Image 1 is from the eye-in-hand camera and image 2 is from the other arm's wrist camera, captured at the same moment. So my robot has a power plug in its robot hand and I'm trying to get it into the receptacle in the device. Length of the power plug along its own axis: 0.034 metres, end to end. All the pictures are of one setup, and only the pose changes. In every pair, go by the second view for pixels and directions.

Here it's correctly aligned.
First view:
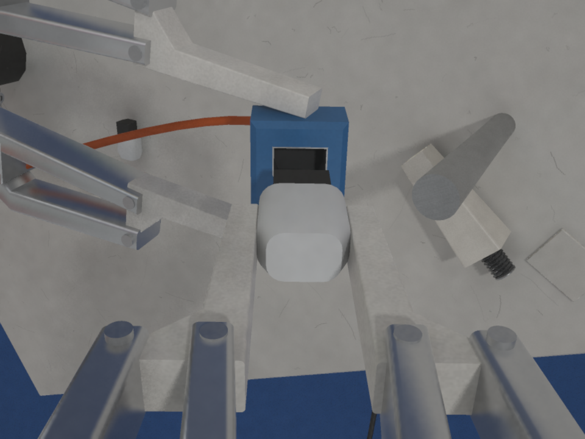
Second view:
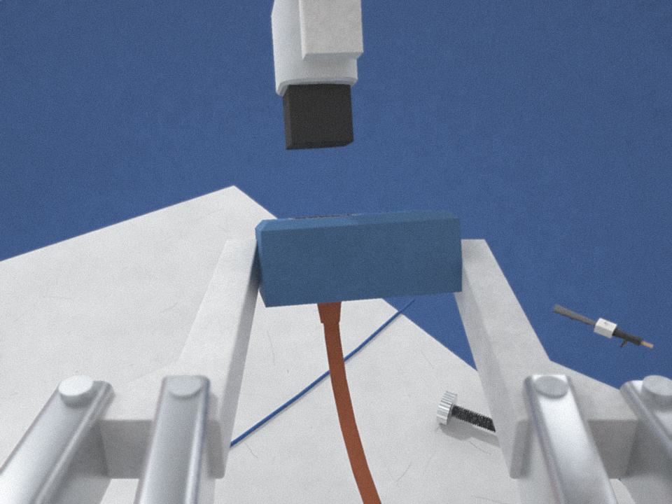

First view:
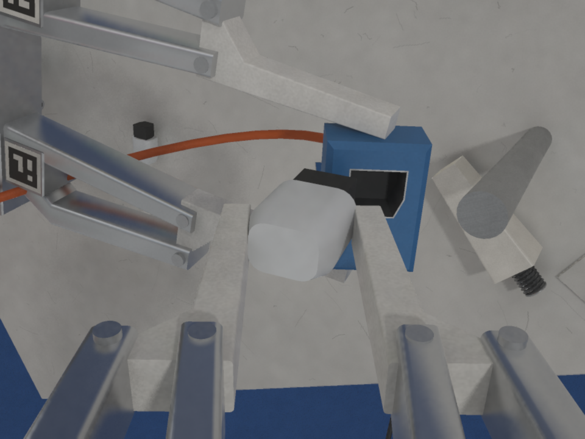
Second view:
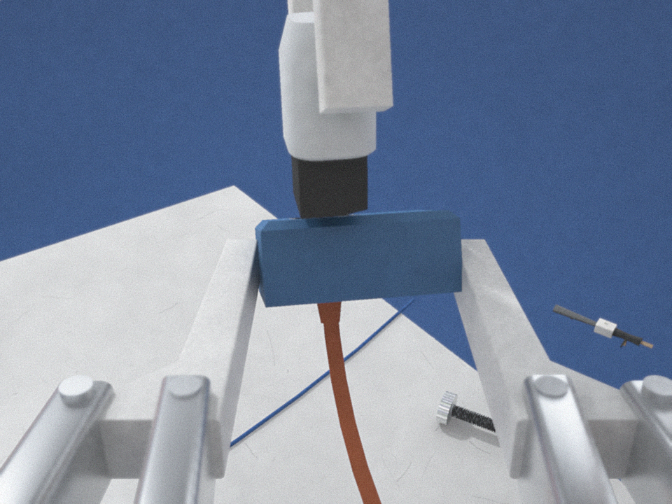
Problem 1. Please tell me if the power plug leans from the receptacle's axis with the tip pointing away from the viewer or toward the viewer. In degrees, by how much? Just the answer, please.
Away, 21 deg
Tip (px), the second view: [330, 203]
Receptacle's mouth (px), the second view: [323, 216]
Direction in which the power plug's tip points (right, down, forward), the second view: [0.03, 0.91, 0.40]

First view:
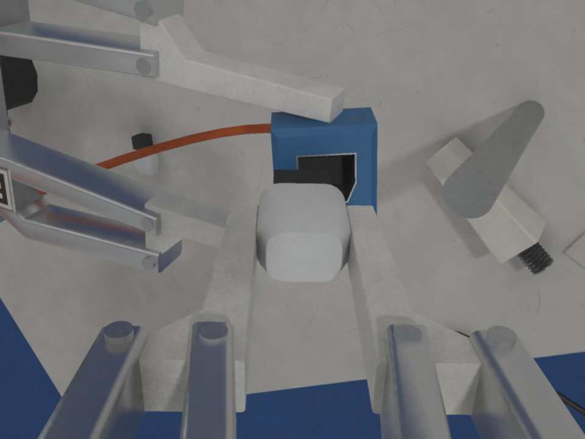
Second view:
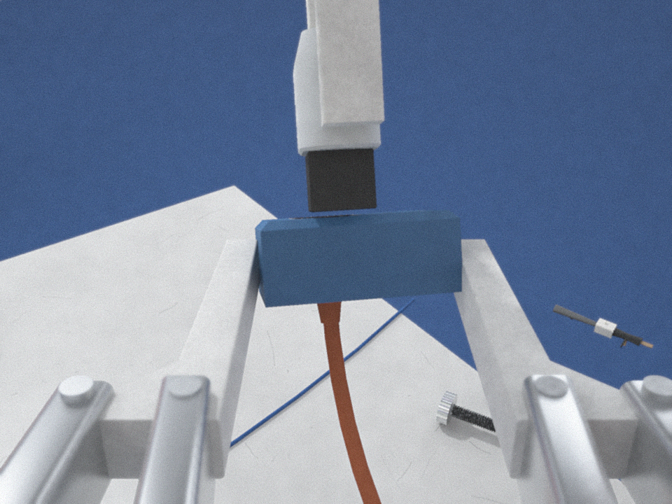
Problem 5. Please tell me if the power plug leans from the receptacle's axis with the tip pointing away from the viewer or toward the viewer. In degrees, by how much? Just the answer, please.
0 deg
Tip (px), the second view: [341, 210]
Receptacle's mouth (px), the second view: [323, 216]
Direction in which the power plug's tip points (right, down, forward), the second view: [0.06, 1.00, 0.06]

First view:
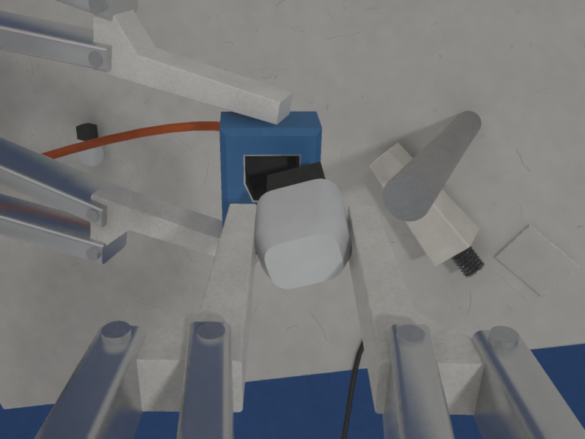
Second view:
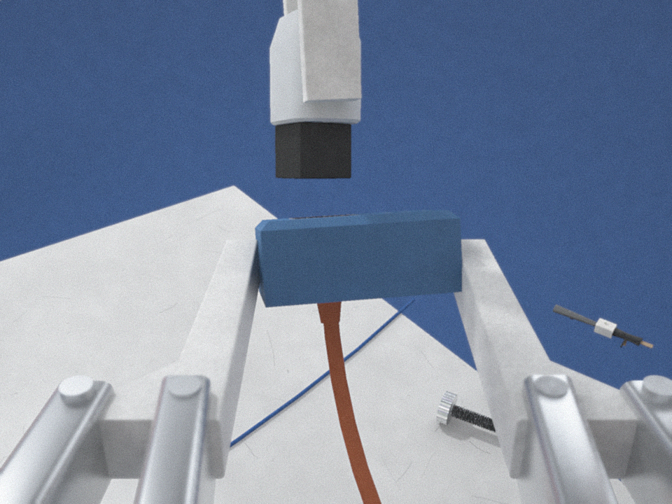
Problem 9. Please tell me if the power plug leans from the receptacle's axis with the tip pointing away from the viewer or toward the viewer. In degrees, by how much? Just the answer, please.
Away, 3 deg
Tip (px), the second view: [314, 178]
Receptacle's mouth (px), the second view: [323, 216]
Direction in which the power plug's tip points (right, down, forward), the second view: [0.00, 0.99, 0.11]

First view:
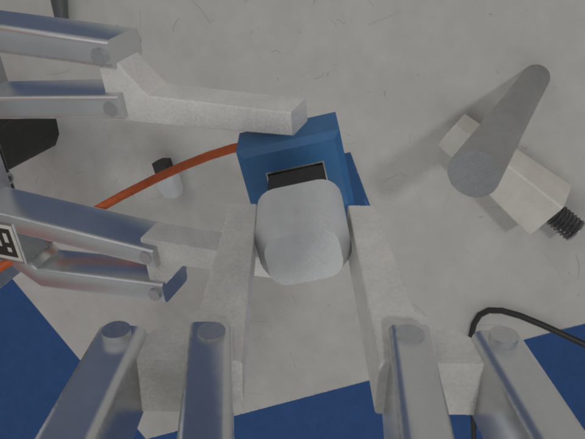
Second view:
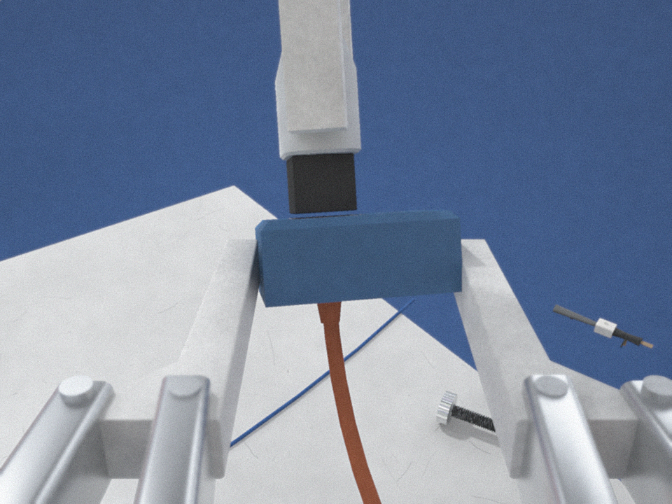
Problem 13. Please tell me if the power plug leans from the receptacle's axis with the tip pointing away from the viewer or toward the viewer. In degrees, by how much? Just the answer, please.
0 deg
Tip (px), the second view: [322, 212]
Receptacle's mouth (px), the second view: [323, 216]
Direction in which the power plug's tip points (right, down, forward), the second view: [0.06, 1.00, 0.06]

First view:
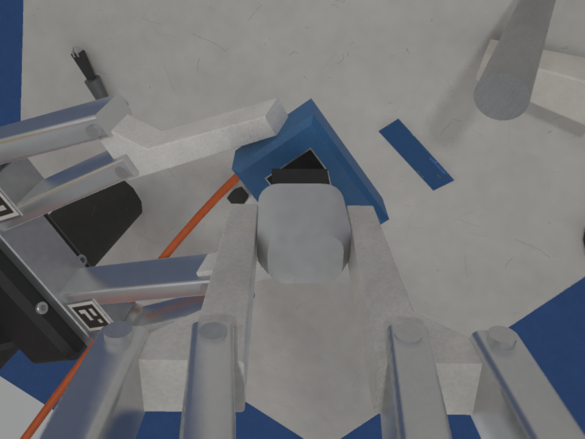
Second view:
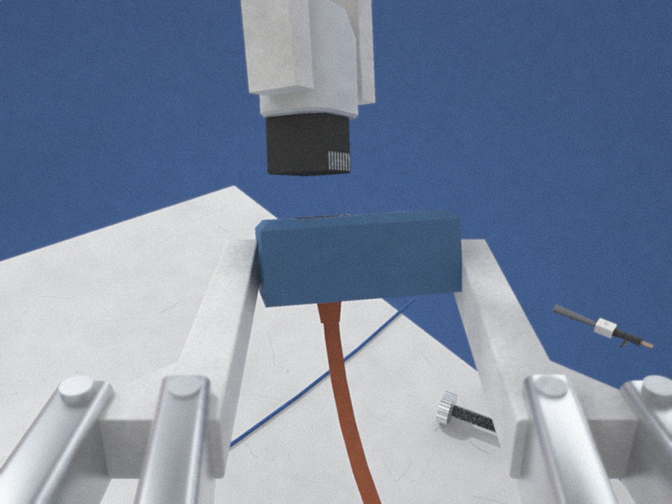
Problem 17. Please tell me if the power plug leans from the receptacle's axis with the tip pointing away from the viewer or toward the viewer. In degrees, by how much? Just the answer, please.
Toward, 1 deg
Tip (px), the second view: [312, 174]
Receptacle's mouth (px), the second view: [323, 216]
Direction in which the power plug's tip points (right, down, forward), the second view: [0.03, 1.00, 0.05]
